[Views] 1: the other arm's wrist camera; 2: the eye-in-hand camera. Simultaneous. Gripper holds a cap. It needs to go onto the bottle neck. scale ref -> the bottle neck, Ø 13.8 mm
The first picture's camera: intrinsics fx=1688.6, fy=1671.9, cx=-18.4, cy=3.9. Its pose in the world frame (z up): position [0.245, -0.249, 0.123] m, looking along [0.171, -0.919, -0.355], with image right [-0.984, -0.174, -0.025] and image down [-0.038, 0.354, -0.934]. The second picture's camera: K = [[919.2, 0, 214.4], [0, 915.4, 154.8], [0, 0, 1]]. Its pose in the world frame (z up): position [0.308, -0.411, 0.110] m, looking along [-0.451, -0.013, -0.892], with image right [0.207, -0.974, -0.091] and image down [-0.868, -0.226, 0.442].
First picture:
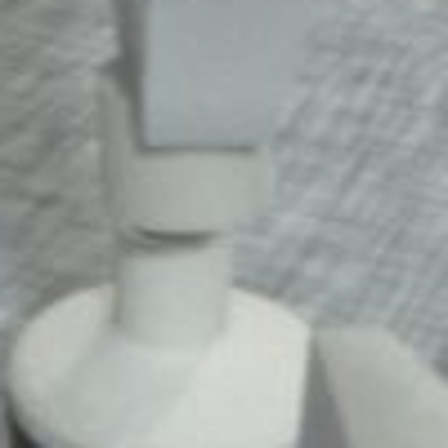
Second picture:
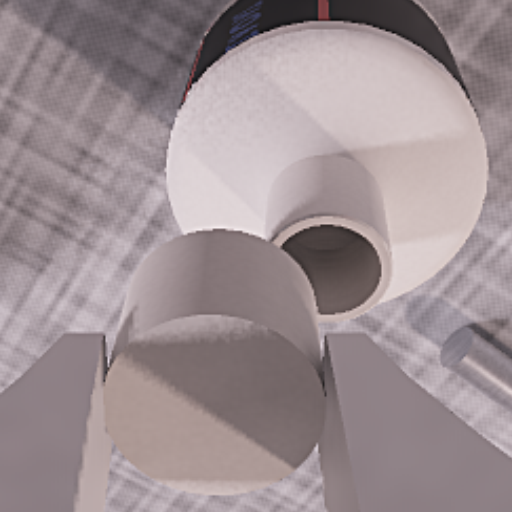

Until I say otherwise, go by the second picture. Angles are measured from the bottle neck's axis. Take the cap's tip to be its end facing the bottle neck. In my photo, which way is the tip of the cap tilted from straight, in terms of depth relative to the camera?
Away from the camera
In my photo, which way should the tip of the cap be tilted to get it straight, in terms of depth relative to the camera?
Toward the camera
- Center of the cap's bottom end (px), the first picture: (186, 197)
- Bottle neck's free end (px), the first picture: (173, 218)
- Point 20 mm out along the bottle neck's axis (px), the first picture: (175, 63)
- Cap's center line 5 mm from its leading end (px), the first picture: (185, 155)
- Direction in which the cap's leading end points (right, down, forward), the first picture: [0.08, 0.95, 0.31]
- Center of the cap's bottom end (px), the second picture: (220, 311)
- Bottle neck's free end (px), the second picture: (327, 270)
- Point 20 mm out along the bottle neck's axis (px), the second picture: (331, 400)
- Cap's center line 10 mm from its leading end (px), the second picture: (215, 374)
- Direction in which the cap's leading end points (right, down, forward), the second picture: [0.05, -0.40, 0.92]
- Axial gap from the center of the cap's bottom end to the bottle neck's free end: 8 mm
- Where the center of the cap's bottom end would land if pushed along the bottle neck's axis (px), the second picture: (227, 265)
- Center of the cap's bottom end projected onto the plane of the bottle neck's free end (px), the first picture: (185, 263)
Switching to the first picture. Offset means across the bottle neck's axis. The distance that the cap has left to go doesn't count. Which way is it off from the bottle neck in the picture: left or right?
Right
